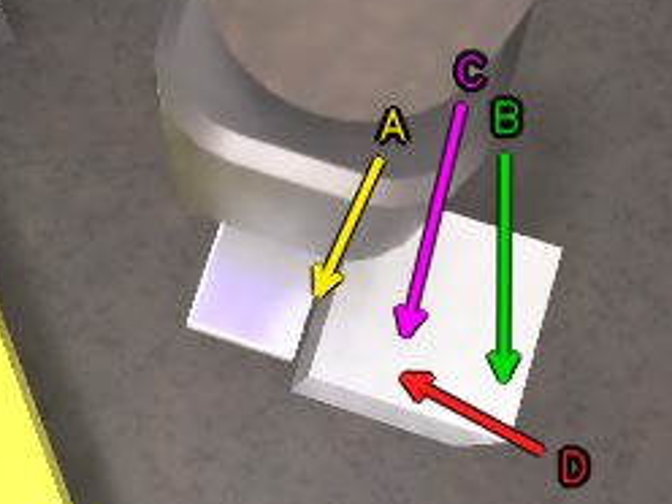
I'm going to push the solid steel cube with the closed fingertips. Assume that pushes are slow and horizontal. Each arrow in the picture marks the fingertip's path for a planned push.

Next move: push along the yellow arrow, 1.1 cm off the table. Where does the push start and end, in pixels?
From [379, 160] to [318, 292]

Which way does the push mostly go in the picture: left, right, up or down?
down

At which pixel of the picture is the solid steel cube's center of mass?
[414, 325]

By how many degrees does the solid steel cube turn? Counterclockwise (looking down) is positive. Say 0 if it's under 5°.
40
